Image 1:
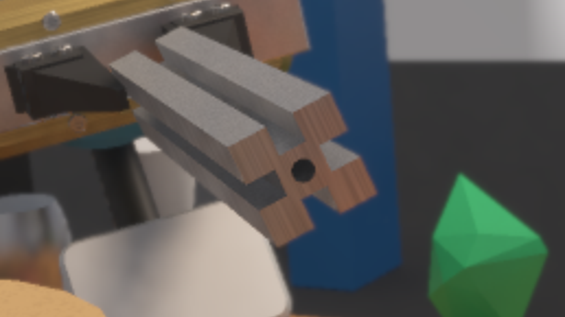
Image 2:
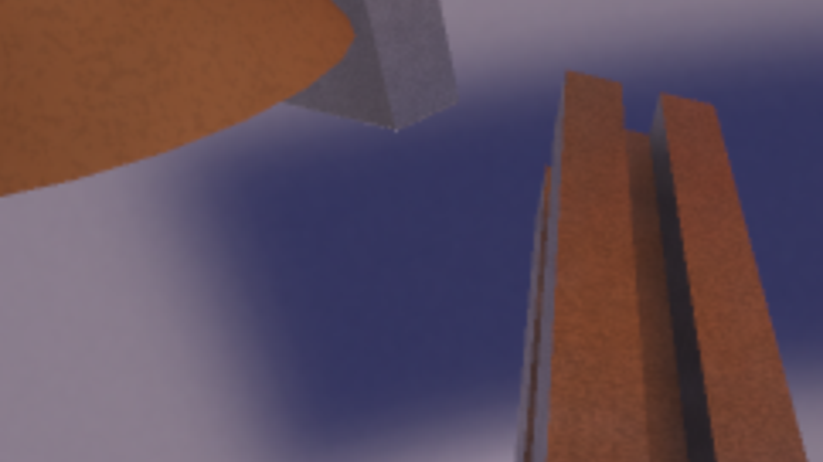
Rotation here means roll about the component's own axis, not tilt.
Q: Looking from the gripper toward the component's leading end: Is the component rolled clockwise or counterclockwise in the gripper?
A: Clockwise
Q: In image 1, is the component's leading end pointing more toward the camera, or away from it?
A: Toward
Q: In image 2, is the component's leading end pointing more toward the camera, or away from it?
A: Away
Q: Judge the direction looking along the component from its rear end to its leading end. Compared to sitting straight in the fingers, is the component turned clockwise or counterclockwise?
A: Clockwise
